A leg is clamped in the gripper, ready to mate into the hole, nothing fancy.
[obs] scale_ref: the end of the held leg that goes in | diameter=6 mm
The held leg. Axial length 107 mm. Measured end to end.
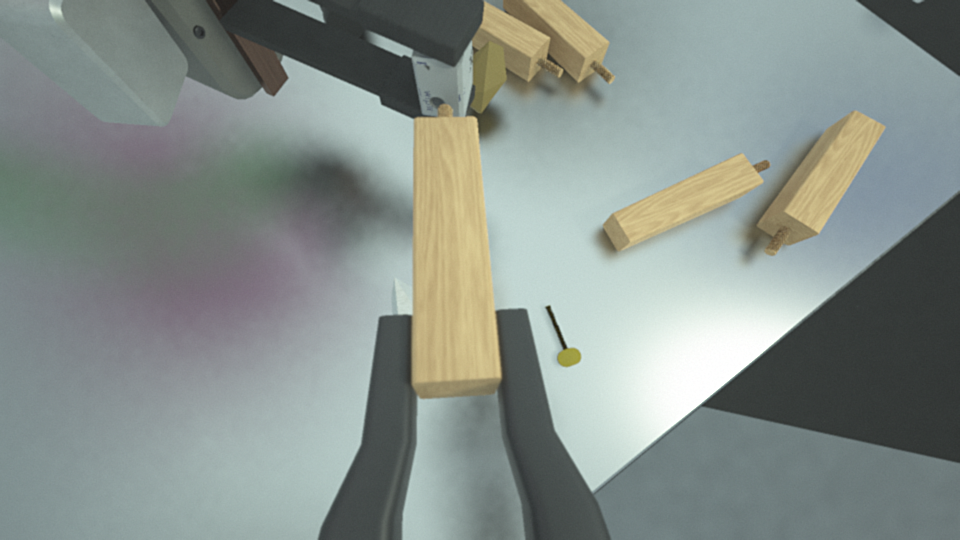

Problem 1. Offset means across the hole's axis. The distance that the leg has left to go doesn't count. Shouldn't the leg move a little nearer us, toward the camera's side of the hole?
Yes

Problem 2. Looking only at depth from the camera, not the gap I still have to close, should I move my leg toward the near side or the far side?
Toward the near side.

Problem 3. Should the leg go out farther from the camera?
No

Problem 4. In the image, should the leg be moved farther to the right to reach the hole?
No

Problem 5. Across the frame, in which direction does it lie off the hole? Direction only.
right

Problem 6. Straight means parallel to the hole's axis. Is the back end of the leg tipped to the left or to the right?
right

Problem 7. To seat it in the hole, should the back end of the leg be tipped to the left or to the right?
left

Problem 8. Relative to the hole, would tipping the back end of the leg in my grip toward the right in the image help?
No

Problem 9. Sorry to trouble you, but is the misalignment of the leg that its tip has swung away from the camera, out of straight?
Yes

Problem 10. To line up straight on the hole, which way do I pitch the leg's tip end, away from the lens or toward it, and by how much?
Toward the lens, 16°
